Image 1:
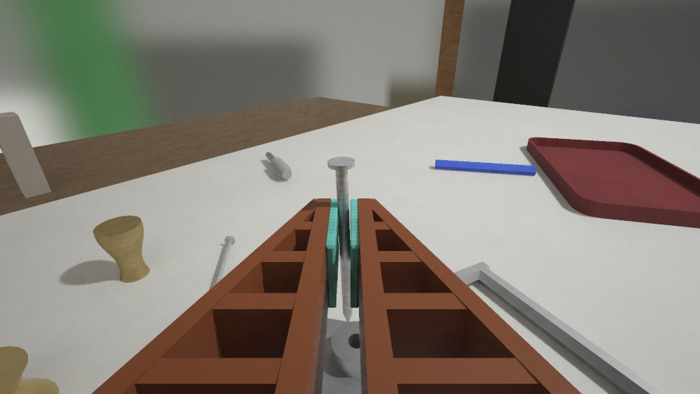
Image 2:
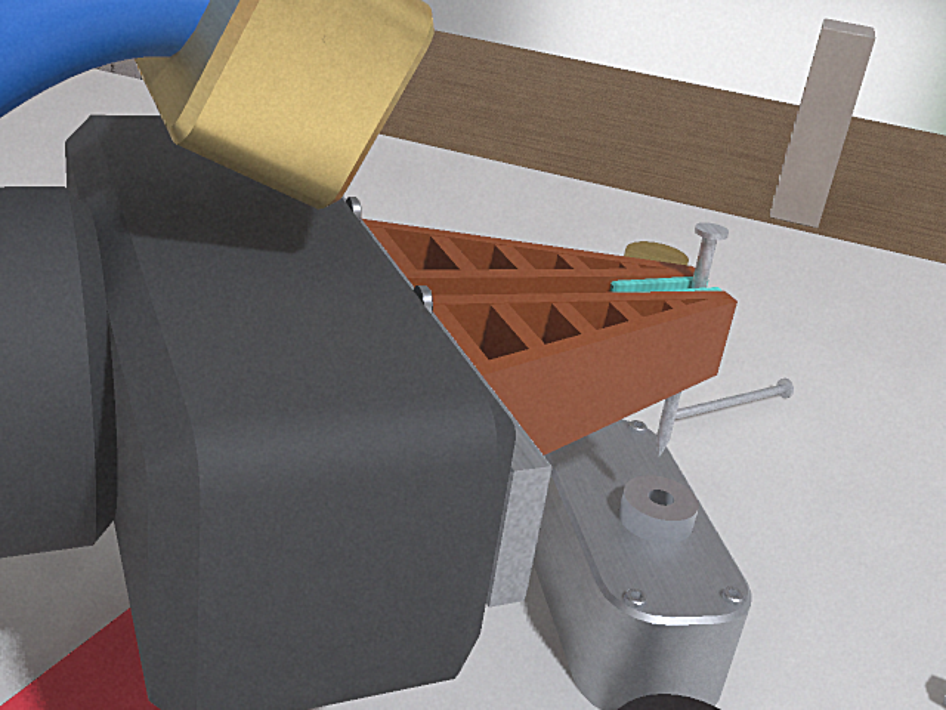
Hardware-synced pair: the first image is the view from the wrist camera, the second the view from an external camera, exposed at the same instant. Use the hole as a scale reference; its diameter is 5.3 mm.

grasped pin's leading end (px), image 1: (348, 323)
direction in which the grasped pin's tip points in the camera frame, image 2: [-0.12, 0.88, 0.45]
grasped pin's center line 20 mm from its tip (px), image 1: (345, 265)
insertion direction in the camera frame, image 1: [0.00, 0.90, 0.44]
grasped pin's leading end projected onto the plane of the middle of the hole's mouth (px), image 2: (650, 490)
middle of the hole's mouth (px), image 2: (661, 497)
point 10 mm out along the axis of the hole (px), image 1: (357, 315)
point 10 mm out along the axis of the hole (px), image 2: (672, 455)
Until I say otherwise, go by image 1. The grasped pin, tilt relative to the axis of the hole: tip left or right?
right
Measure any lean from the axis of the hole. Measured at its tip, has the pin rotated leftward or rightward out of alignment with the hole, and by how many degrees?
Rightward, 2°
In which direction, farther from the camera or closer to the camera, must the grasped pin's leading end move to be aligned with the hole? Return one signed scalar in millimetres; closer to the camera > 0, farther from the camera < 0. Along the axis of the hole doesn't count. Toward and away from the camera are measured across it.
-1.2
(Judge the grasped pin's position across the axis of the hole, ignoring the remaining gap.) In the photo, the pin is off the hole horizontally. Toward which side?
The left side
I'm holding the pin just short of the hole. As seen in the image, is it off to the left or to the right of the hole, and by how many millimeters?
To the left, 2.5 mm
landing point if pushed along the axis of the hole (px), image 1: (348, 344)
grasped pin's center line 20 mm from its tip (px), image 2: (679, 366)
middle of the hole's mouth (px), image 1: (356, 340)
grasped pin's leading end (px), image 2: (658, 456)
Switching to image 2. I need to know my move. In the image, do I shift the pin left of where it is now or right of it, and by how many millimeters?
Right of it, 2.5 mm
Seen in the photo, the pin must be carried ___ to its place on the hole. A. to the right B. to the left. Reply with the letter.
A
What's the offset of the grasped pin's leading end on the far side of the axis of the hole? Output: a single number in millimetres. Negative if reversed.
1.2
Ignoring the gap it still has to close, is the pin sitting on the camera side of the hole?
No
